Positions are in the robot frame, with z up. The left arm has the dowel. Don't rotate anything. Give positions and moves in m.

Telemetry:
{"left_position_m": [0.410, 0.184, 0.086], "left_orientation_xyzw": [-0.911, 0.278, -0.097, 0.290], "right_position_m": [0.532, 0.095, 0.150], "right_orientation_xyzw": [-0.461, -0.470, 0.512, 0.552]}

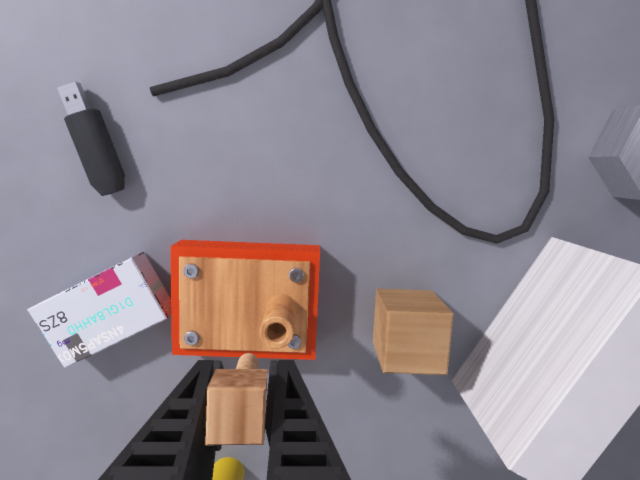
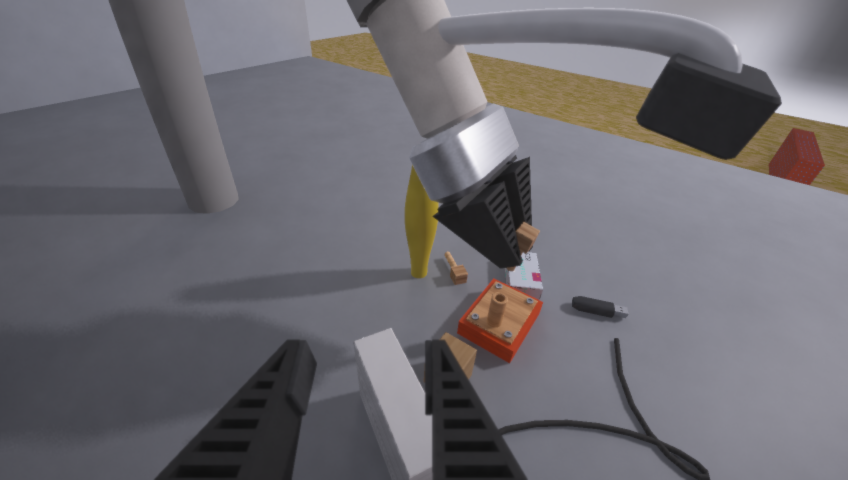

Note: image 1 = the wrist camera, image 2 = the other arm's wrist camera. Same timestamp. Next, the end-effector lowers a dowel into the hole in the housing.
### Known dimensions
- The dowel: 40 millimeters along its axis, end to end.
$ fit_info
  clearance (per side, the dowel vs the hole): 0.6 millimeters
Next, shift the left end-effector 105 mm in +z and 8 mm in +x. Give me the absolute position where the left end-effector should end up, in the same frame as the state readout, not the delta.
[0.418, 0.184, 0.191]
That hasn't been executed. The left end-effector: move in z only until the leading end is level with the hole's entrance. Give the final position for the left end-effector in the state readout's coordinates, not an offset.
[0.410, 0.184, 0.060]
